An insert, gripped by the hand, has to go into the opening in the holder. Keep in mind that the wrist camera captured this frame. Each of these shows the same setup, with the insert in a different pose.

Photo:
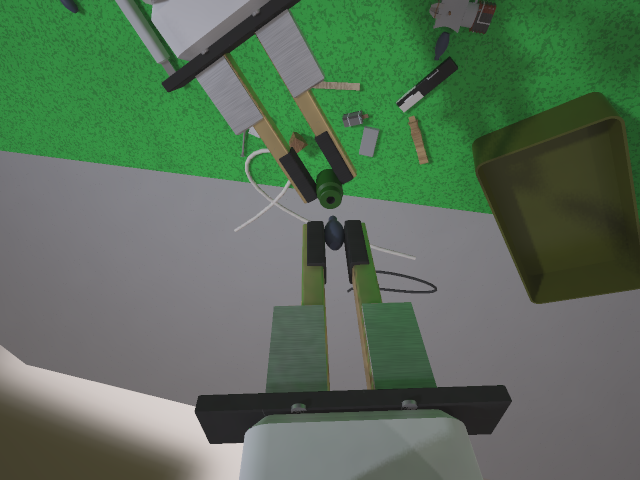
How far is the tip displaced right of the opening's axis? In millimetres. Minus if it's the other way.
0
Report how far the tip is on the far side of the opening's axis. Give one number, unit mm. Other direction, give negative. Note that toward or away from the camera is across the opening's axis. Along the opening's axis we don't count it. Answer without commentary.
0

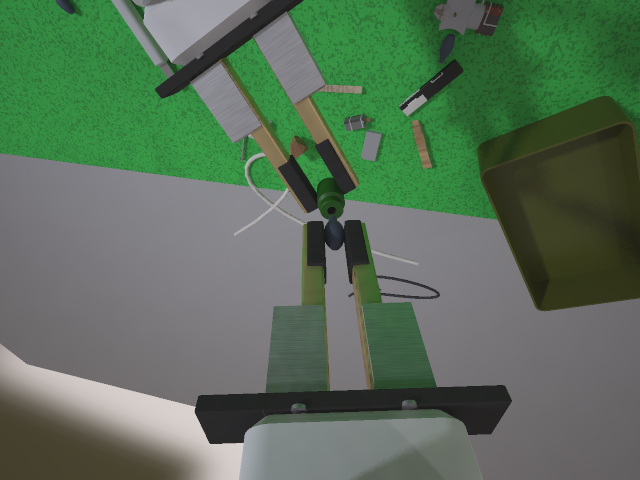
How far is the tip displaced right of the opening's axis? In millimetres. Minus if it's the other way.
0
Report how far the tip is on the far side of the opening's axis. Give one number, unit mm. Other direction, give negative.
0

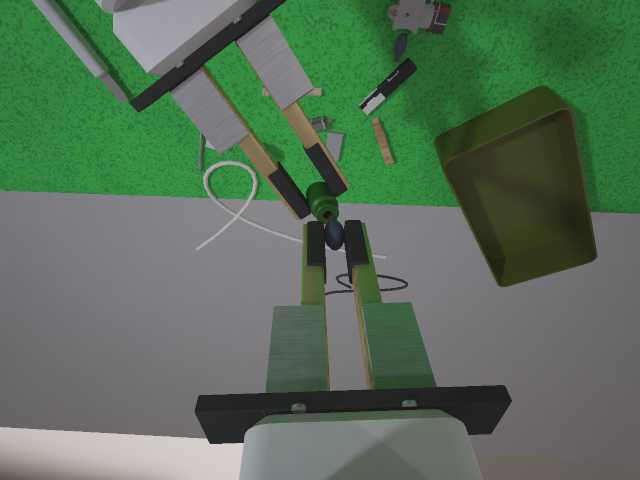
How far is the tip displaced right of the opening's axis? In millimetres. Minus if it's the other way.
2

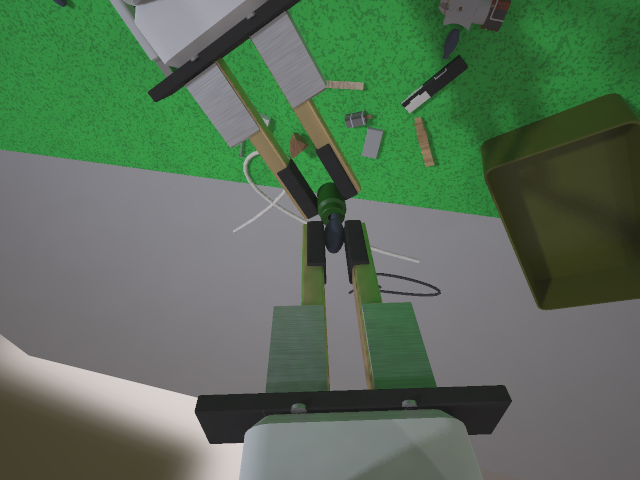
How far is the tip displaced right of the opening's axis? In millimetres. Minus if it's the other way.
1
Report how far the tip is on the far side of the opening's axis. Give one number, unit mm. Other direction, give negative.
-2

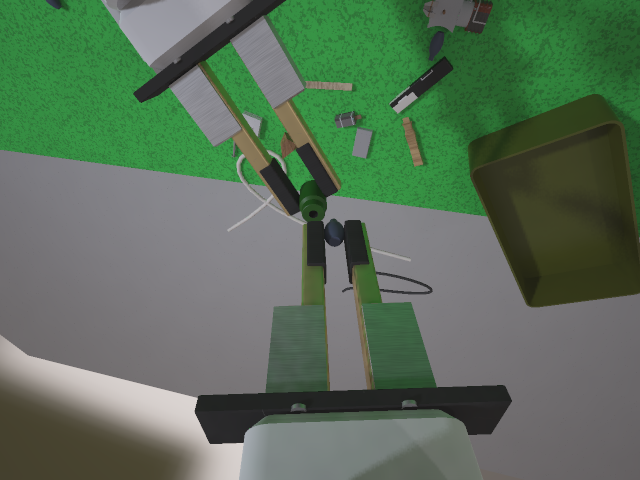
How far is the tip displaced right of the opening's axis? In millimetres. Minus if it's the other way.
12
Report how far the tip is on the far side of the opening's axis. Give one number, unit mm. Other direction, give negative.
1

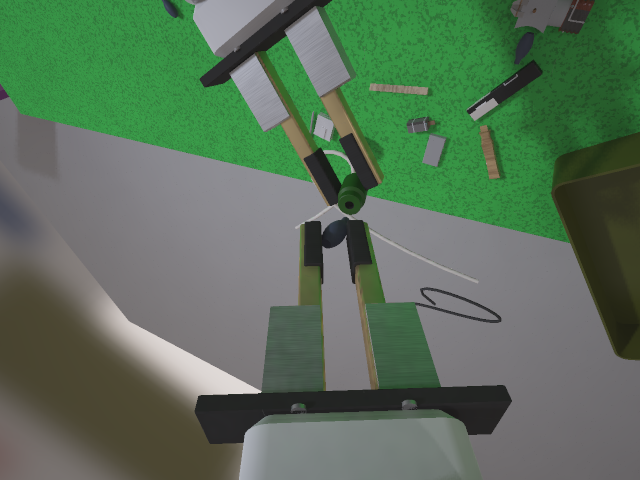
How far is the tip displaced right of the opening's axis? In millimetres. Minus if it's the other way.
1
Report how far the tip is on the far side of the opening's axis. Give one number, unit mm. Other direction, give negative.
3

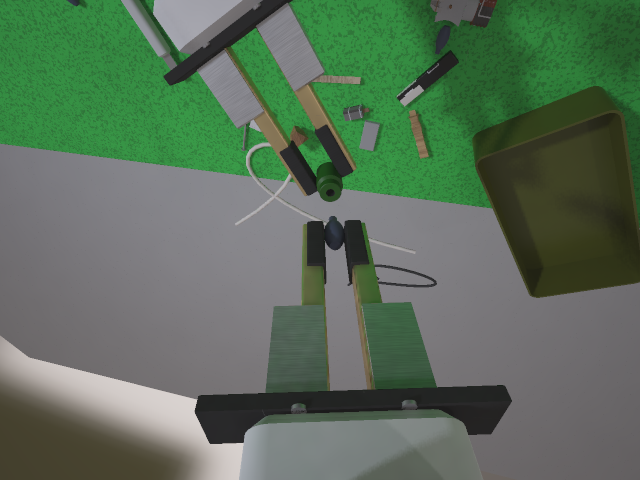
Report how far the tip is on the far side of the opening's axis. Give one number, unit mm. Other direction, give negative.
2
